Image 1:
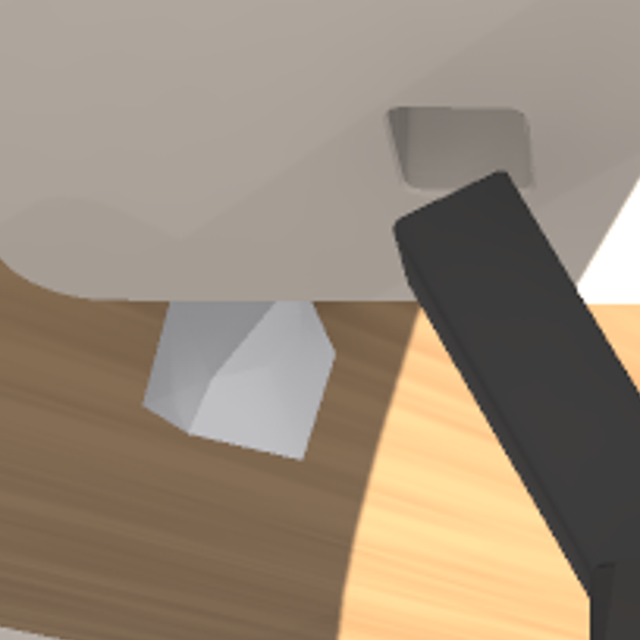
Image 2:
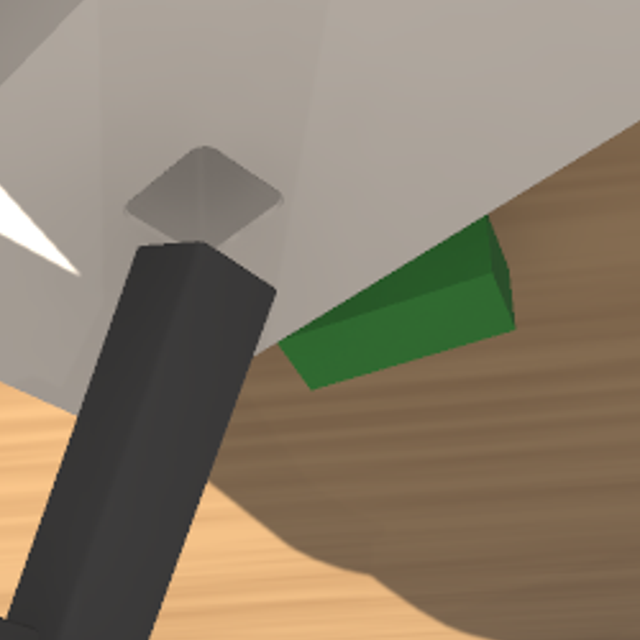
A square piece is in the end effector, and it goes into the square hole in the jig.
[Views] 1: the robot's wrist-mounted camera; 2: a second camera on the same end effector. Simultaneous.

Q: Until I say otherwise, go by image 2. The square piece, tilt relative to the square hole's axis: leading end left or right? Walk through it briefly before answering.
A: Leading end at [207, 268]
30 mm back along its center line: [78, 623]
If it were straight, that would be at [217, 616]
The difference has a component of 145.7 px left
At about 12.91 px/mm, that's 145.7 / 12.91 = 11.3 mm
Its rear end leans asin(11.3 / 30) = 22° that way, so its leading end points right
Answer: right

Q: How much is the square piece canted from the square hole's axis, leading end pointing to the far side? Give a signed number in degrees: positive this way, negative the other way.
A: -20

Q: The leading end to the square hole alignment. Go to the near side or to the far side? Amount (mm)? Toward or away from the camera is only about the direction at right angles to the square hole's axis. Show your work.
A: Image 2: leading end at [207, 268], square hole at [203, 206]
Image 1: leading end at [455, 228], square hole at [462, 153]
Let g be the gap along the axis, d the offset away from image 2's camera, and s the offset to the right in image 2
s ≈ 0.2 mm
In image 2 it looks 4.6 mm out along the axis: 0.77 g + 0.64 d = 4.6
In image 1 it looks 5.0 mm out along the axis: 0.81 g - 0.47 d - 0.34 s = 5.0
Solving: g = 6.1 mm, d = -0.2 mm
Answer: 0.2 mm to the far side
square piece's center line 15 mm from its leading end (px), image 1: [556, 401]
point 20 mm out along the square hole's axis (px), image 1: [452, 407]
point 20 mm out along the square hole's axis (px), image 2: [209, 422]
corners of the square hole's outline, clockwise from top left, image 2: [120, 211], [203, 144], [286, 200], [202, 260]
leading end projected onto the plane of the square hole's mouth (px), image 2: [205, 204]
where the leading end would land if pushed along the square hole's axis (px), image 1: [458, 153]
